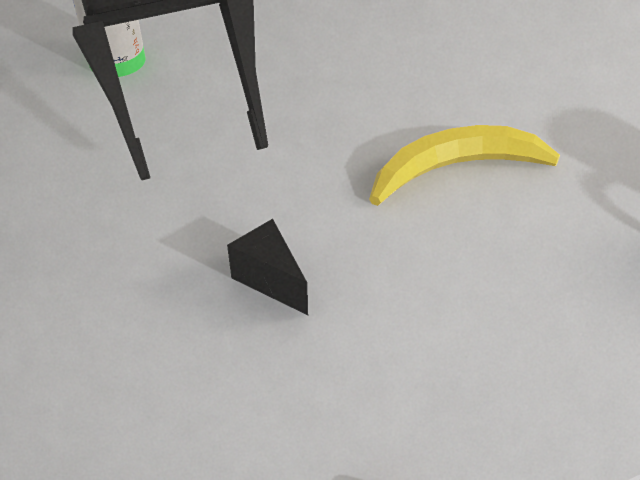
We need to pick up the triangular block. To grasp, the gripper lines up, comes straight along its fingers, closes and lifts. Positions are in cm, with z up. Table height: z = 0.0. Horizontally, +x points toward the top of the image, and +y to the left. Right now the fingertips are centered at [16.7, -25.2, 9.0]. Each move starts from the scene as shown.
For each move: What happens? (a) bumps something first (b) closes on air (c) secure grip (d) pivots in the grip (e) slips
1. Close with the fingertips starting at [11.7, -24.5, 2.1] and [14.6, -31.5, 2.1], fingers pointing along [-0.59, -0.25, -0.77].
c
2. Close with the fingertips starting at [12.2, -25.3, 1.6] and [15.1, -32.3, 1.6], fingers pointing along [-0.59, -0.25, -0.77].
c
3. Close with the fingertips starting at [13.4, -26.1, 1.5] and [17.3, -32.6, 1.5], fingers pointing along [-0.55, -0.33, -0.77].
c
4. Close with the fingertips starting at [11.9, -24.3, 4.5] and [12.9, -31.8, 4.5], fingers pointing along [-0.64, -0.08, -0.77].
b
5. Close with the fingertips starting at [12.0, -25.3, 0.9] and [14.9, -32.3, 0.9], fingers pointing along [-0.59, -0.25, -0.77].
c
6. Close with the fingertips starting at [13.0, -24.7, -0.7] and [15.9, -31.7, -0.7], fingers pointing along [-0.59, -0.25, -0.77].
a
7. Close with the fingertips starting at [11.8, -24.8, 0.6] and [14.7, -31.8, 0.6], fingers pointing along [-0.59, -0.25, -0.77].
c
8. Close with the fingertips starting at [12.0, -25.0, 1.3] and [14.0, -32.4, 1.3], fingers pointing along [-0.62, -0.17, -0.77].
c
